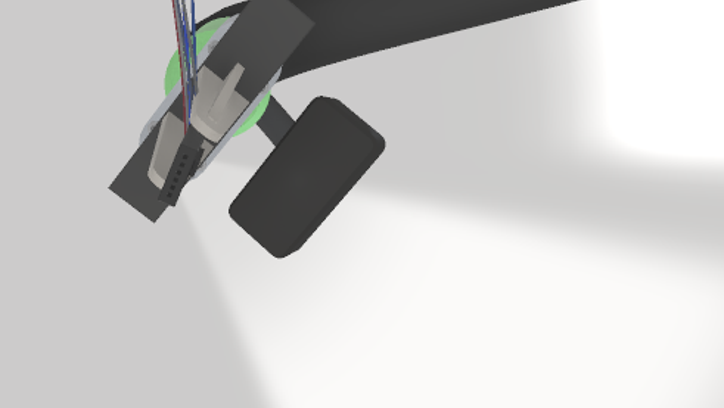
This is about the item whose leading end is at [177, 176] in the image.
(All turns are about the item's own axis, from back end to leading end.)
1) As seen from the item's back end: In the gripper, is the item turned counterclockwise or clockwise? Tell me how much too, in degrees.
15° clockwise
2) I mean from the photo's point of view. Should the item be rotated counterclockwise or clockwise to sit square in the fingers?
Clockwise
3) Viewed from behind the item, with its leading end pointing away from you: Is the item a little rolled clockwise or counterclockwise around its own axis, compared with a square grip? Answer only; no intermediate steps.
Clockwise
